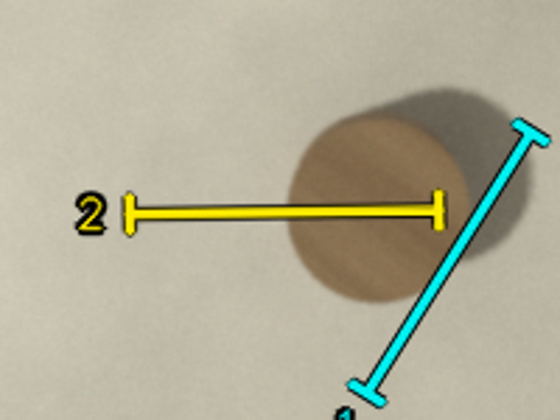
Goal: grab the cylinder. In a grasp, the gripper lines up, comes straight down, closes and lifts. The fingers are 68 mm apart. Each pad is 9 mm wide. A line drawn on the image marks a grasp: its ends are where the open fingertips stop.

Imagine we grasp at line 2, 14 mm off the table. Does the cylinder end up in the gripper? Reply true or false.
false
